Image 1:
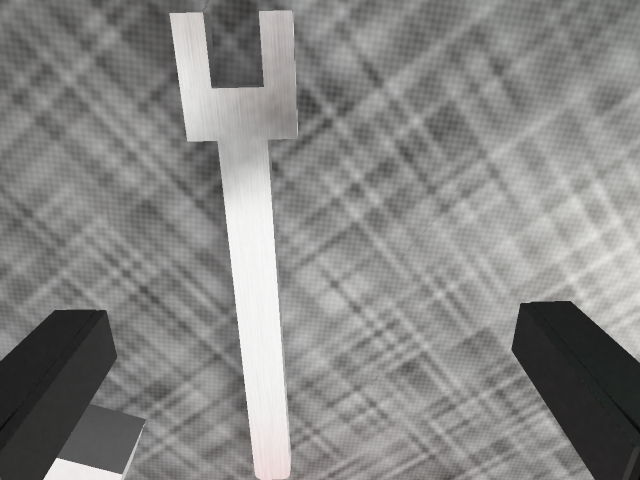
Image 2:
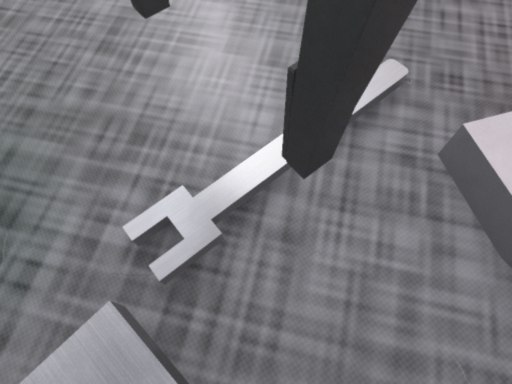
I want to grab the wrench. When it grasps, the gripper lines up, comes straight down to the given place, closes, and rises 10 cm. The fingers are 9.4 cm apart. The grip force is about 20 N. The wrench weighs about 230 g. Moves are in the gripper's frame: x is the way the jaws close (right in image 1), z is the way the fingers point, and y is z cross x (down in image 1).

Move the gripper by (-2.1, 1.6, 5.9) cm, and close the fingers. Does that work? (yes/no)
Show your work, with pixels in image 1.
Open fingertips: (127, 275) and (384, 270)
Their height above the table: 0.2 cm
Way in: clear.
The fingers overlap it by 0.7 cm from their tips.
Width at the pads: 1.4 cm
Once gripped, the pads press on it head-on.
Weight: about 230 g
Center of mass: (256, 272), 0.2 cm horizontally from the middle of where it's gripped
The pads can hold that.
Answer: yes

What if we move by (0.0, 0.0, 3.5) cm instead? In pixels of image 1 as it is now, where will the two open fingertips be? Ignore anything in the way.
(158, 265) and (467, 260)

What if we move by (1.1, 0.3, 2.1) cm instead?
(186, 296) and (522, 290)

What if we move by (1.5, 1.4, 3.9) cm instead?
(216, 297) and (504, 292)

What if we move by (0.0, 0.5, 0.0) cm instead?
(116, 350) and (511, 343)

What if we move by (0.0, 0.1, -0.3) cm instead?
(107, 345) and (520, 337)

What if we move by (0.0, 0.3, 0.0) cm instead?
(115, 343) and (513, 335)

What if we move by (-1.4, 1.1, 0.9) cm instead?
(80, 350) and (442, 343)
